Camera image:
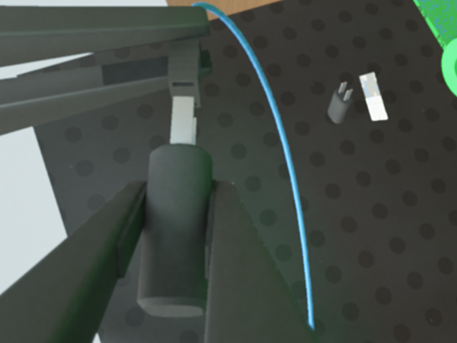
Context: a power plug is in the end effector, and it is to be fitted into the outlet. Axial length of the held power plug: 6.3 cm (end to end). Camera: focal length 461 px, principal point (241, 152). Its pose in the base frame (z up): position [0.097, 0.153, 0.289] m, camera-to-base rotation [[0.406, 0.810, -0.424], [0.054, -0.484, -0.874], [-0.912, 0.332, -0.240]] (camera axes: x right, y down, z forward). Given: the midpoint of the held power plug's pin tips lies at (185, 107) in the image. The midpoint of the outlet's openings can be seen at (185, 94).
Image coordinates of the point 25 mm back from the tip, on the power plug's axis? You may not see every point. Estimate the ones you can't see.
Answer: (181, 178)
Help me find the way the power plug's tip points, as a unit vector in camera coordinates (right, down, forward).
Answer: [-0.01, -0.90, 0.44]
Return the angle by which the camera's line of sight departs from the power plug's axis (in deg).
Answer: 58.4
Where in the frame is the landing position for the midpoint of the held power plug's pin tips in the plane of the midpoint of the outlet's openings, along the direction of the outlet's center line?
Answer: (185, 84)
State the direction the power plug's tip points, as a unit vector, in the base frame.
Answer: [-0.92, 0.05, -0.40]
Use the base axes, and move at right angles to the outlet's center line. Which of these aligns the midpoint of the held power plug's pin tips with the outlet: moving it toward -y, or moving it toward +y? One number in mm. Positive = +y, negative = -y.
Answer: -6.0
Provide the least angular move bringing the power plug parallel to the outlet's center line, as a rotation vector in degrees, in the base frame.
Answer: [0, 2, -1]
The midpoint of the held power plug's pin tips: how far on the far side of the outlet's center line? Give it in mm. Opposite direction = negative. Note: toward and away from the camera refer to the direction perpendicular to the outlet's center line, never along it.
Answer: -6.1
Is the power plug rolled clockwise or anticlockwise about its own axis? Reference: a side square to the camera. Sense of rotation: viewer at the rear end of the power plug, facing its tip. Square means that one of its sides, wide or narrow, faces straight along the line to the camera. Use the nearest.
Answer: anticlockwise
